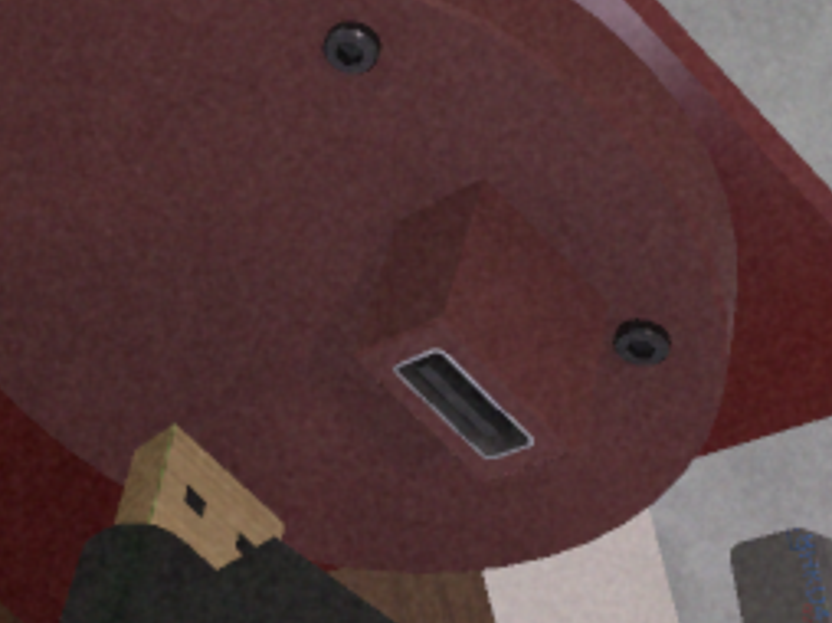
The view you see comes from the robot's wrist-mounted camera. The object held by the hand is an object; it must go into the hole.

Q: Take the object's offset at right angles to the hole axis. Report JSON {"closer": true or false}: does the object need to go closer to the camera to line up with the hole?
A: {"closer": false}

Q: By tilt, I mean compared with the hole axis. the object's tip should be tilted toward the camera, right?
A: yes

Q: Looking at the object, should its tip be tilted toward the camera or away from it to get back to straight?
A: toward

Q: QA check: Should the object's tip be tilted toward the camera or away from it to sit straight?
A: The tip should be tilted 12.7° toward the camera.

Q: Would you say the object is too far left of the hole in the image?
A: Yes

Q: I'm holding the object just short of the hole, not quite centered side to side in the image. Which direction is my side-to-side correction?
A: Rightward.

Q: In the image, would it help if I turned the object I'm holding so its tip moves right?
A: Yes
